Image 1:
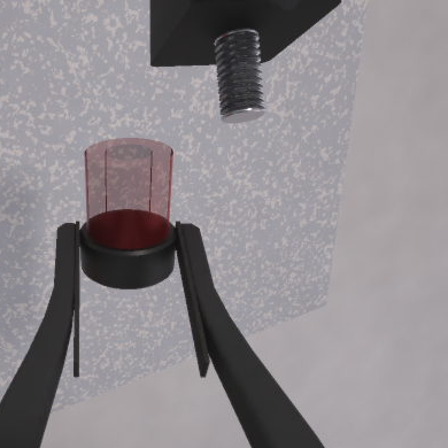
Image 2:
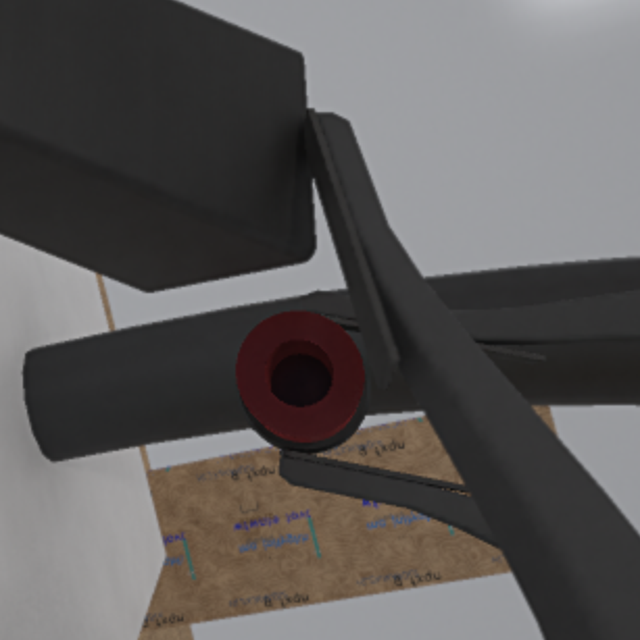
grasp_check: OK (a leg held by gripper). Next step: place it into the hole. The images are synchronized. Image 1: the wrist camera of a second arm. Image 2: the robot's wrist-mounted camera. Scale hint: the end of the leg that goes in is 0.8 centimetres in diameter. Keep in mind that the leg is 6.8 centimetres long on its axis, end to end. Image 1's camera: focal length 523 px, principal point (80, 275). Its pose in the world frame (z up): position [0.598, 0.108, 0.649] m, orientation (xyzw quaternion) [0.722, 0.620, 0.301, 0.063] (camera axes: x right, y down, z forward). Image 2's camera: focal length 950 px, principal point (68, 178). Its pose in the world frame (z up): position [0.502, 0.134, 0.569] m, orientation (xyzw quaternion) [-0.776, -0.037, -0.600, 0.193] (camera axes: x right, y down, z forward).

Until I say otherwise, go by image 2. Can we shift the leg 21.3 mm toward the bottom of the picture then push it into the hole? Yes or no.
No. Tilt the leg's tail end 31.7° right and 2.3° toward the bottom of the picture, pivoting on its tip. Then make that move, and push it straight in.
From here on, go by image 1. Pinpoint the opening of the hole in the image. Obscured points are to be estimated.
(128, 151)
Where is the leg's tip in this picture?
(242, 117)
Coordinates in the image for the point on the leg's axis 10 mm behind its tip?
(238, 62)
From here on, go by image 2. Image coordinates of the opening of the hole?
(299, 372)
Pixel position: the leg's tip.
(287, 203)
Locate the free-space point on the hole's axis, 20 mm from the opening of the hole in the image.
(294, 352)
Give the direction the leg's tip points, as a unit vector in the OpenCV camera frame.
[0.72, 0.25, 0.65]
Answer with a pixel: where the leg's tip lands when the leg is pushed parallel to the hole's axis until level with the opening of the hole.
(288, 212)
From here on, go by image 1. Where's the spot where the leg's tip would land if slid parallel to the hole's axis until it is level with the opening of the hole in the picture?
(239, 140)
